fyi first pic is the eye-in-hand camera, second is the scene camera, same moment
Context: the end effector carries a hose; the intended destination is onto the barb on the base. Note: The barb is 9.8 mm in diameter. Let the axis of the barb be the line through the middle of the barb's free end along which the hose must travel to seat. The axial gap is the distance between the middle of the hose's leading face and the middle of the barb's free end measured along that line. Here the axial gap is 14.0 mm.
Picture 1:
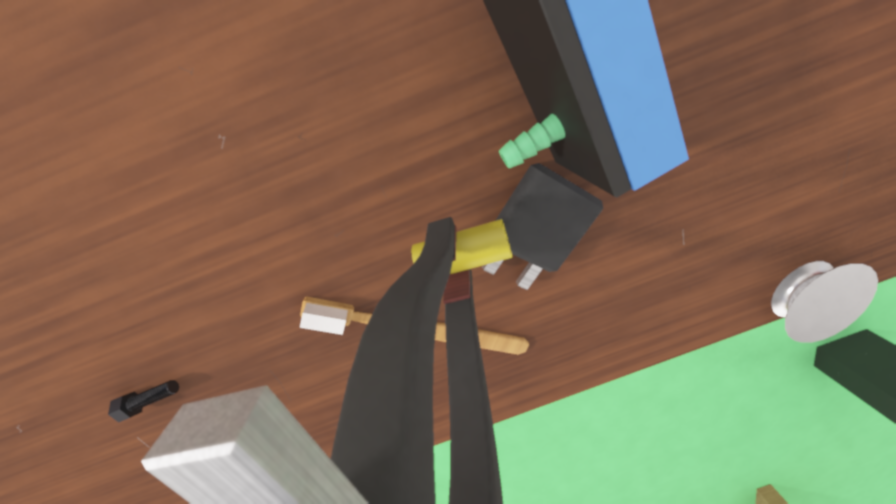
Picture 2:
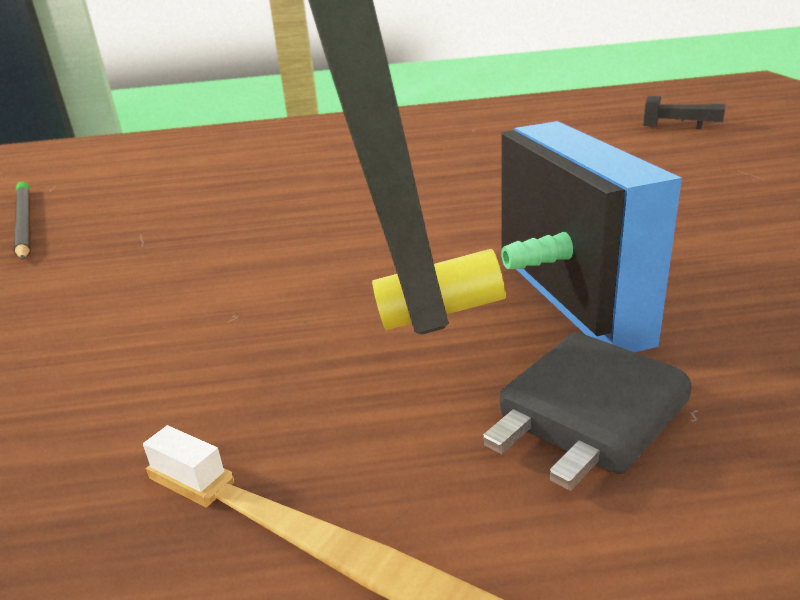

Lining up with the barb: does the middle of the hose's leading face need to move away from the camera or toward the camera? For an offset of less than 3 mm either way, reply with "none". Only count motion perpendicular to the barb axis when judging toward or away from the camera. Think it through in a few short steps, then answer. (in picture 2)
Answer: Picture 2: leading end at x=498, y=273, barb at x=506, y=257
Picture 1: leading end at x=507, y=238, barb at x=504, y=159
Let g be the gap along the axis, d the offset away from picture 2's camera, and s the offset downward in picture 2
s ≈ 4.5 mm
In picture 2 it looks 3.1 mm out along the axis: 0.93 g + 0.38 d = 3.1
In picture 1 it looks 26.7 mm across the axis (down is positive): -0.99 d + 0.17 s = 26.7
Solving: g = 14.0 mm, d = -26.2 mm
=> away
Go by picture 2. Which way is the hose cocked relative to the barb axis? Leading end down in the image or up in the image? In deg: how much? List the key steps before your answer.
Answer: Leading end at x=498, y=273
30 mm back along its center line: x=402, y=299
If it were straight, that would be at x=403, y=293
The difference has a component of 5.9 px down in the image
At about 3.37 px/mm, that's 5.9 / 3.37 = 1.8 mm
Its rear end leans asin(1.8 / 30) = 3° that way, so its leading end points up in the image
=> up, 3°
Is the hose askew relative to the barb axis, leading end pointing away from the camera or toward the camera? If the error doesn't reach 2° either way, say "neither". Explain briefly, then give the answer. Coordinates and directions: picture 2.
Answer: If it were straight, the hose would be seen about 69° from end-on
It's seen about 84° from end-on
Its rear end leans 84 - 69 = 15° away from the camera, so its leading end points toward the camera
=> toward
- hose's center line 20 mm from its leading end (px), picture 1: x=458, y=251
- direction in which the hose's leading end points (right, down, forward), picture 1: [0.95, -0.26, -0.19]
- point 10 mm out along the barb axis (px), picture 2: x=479, y=263
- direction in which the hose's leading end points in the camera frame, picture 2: [0.97, -0.26, -0.04]
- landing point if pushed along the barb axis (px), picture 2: x=541, y=264
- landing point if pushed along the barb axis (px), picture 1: x=538, y=219
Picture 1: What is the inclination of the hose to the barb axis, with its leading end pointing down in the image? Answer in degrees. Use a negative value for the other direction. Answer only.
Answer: 15
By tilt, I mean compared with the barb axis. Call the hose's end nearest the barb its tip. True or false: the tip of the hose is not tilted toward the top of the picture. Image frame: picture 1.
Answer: True
